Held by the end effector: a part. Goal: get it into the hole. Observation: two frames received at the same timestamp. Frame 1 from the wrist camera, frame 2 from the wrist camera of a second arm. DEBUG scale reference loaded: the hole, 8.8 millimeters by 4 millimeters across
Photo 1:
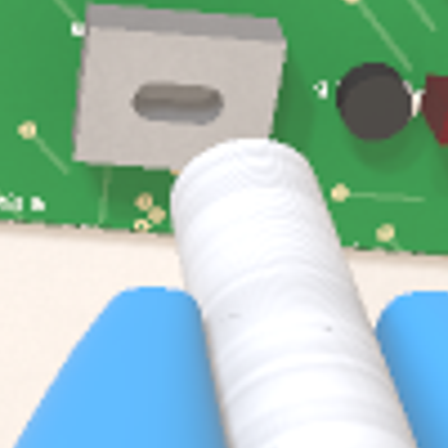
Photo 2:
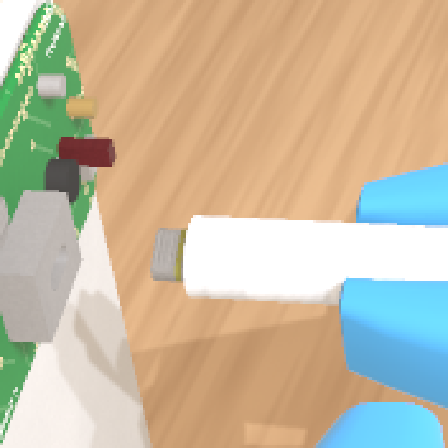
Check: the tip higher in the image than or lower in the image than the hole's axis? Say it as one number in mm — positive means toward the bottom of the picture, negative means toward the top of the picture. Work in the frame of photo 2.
-2.8

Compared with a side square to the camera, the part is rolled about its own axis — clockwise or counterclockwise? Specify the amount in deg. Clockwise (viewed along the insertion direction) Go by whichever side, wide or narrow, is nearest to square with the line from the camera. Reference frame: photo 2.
25° clockwise

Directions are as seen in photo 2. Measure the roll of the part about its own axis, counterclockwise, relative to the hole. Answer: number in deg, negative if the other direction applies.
21

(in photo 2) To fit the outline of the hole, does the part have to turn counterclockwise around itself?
no

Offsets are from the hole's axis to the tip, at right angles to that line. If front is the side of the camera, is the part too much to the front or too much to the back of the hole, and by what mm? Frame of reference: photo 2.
Too much to the back, 2.7 mm.

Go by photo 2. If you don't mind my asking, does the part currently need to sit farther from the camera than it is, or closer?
closer

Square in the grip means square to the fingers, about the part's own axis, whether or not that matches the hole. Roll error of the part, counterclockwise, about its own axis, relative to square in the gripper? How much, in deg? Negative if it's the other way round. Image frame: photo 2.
17
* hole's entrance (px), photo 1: x=178, y=103
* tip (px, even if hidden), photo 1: x=235, y=169
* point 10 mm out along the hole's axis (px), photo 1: x=187, y=146
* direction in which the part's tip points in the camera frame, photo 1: [0.01, -0.49, 0.87]
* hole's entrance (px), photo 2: x=59, y=267
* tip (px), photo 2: x=156, y=254
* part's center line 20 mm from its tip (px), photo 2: x=285, y=260
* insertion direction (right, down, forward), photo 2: [-0.98, -0.06, 0.20]
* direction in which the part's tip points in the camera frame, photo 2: [-0.98, -0.06, 0.20]
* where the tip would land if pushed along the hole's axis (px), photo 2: x=65, y=249
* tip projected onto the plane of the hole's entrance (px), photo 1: x=217, y=105

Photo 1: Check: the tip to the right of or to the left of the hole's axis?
right

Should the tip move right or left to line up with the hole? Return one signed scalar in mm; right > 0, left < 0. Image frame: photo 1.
-3.6
